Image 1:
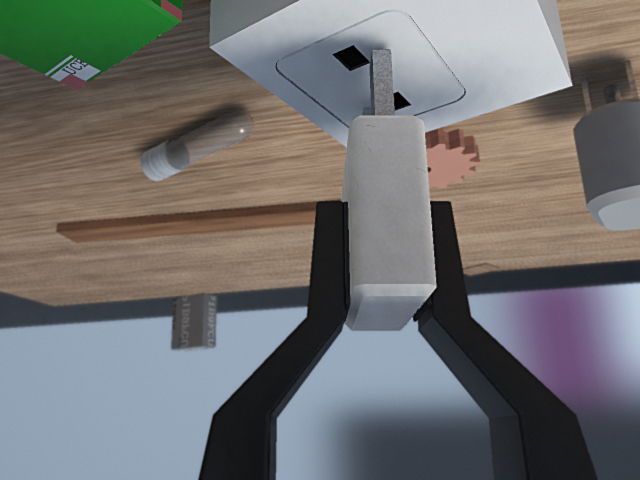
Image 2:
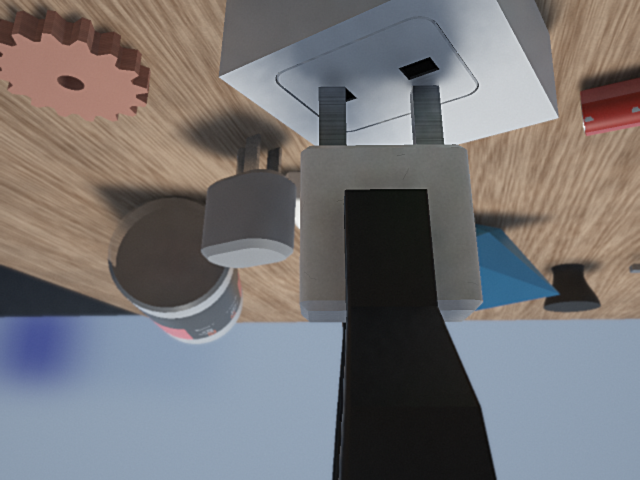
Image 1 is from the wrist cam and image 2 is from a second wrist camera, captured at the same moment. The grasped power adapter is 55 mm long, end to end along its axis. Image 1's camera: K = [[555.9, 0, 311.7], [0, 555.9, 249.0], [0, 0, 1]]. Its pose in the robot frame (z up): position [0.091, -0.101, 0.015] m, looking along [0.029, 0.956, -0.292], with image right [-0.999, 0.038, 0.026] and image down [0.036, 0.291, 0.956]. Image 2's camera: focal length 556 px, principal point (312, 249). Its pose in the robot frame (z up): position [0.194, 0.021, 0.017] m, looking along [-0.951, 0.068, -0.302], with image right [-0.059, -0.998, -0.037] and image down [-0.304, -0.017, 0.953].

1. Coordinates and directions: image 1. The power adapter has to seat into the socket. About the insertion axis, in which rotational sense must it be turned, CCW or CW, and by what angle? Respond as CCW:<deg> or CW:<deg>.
CCW:34
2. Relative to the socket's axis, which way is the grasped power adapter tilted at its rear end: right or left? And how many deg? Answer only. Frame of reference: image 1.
left, 1°
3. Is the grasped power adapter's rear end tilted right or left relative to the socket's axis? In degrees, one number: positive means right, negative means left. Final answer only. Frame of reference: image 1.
-1
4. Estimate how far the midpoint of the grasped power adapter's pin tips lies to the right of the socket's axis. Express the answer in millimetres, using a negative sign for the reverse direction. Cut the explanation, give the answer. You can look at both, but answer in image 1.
-0.2
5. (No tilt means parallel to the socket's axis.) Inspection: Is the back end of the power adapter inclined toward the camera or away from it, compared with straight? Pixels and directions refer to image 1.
The back end is inclined 2° toward the camera.
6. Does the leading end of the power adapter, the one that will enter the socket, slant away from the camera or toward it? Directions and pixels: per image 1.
away
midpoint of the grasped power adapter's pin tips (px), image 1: (374, 87)
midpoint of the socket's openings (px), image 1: (374, 81)
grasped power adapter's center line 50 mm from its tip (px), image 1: (383, 291)
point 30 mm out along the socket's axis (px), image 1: (382, 198)
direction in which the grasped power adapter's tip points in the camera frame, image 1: [0.00, -0.94, 0.33]
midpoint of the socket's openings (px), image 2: (376, 83)
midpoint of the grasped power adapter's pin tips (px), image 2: (377, 89)
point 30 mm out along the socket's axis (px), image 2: (376, 199)
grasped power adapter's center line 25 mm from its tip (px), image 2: (382, 184)
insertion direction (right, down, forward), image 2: [0.04, -0.95, 0.30]
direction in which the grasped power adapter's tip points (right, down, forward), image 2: [0.00, -0.94, 0.33]
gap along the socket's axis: 1.7 mm
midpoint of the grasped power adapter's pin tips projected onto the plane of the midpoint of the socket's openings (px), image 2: (377, 83)
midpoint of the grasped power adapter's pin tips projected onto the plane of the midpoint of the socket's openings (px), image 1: (374, 81)
